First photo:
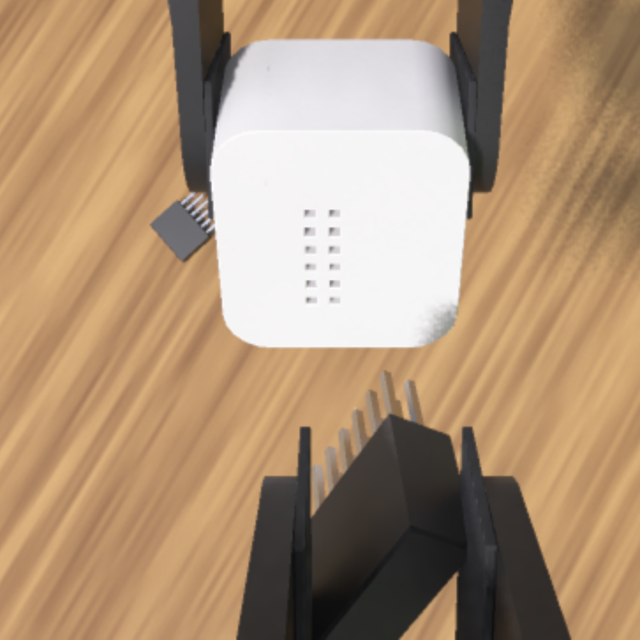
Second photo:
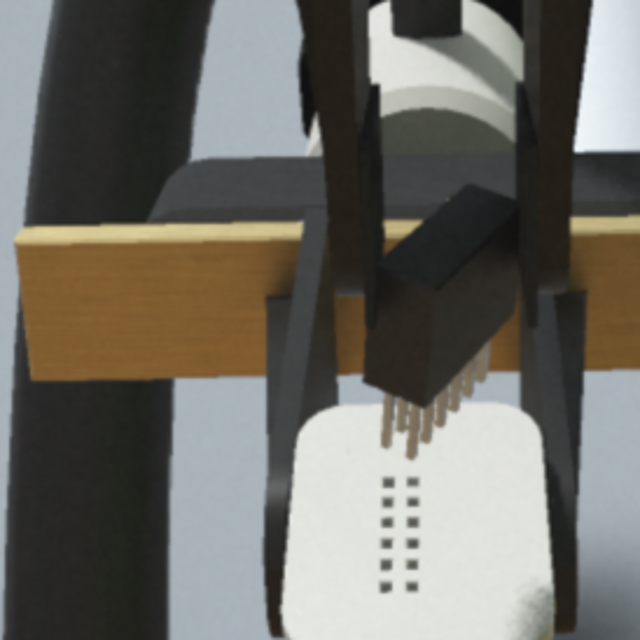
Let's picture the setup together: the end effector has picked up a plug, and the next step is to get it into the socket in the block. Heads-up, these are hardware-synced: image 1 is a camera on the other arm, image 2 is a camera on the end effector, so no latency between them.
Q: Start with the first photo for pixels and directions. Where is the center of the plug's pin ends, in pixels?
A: (362, 426)
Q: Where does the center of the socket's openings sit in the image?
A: (323, 259)
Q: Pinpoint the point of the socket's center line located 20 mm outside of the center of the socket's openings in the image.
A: (320, 413)
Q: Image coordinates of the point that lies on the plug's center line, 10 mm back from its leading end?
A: (375, 511)
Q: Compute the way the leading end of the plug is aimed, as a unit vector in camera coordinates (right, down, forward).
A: [-0.10, -0.48, 0.87]
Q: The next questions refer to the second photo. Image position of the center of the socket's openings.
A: (400, 532)
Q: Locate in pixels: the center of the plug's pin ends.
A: (435, 412)
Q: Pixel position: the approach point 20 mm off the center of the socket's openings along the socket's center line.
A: (392, 393)
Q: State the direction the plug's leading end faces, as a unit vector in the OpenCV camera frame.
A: [-0.08, 0.85, 0.51]
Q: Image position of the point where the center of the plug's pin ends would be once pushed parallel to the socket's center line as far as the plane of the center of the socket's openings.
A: (438, 549)
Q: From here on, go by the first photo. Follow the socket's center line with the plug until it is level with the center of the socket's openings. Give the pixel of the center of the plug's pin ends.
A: (359, 273)
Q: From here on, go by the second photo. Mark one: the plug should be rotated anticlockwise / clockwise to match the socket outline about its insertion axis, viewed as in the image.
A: anticlockwise
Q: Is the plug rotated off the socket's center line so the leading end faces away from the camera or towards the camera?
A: Towards
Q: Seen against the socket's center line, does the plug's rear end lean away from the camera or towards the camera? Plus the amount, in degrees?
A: 8° away
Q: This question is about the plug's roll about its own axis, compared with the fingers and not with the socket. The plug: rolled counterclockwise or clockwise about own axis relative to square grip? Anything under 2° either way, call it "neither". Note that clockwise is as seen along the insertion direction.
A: Clockwise
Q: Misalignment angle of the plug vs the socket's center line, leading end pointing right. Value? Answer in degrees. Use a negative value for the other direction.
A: -6
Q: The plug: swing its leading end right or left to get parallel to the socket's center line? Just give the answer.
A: Right
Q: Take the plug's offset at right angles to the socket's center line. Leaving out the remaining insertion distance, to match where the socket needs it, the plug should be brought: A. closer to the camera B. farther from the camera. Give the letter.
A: B
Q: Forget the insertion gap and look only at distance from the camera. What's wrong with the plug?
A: Too close to the camera.
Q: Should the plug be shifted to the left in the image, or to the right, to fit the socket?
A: It should be shifted to the left.
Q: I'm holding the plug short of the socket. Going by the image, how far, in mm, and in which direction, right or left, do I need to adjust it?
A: 4 mm, left
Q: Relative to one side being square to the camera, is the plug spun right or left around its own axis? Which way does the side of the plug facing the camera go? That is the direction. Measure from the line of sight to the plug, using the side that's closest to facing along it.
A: Left
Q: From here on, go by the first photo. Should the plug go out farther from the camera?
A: No
